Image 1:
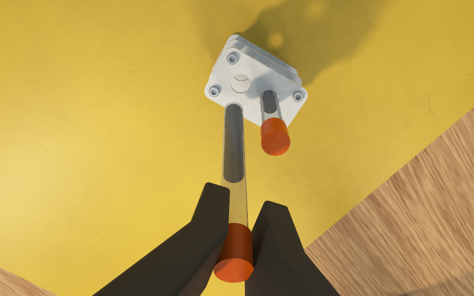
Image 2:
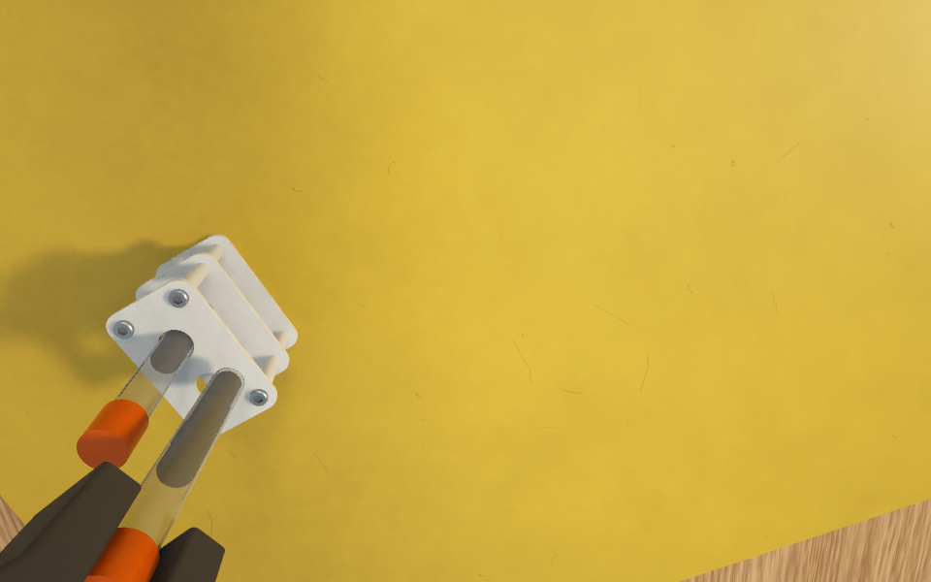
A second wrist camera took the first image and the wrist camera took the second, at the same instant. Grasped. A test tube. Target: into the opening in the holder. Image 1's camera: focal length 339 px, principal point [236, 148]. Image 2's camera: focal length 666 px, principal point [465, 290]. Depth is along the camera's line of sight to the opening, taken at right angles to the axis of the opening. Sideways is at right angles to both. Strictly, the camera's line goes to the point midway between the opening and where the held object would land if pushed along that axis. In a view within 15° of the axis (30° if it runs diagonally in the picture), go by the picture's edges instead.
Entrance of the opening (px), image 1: [240, 83]
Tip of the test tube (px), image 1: [233, 109]
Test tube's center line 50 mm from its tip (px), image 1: [233, 166]
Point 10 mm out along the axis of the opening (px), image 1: [240, 89]
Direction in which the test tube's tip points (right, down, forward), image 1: [-0.01, -0.58, 0.82]
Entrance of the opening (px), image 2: [211, 387]
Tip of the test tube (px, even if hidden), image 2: [228, 381]
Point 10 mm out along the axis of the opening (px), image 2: [203, 403]
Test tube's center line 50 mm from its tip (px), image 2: [182, 459]
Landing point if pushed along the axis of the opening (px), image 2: [236, 365]
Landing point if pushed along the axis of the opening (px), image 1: [234, 103]
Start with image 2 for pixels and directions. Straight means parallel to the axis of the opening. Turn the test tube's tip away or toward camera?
toward
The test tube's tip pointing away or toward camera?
away
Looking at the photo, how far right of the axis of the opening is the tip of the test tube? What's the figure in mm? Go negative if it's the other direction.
+3.9
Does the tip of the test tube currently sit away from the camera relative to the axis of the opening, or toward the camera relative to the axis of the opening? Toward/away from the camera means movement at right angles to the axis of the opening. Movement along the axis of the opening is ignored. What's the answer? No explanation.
Toward
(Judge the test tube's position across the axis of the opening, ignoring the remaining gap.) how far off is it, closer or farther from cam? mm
closer, 11.3 mm
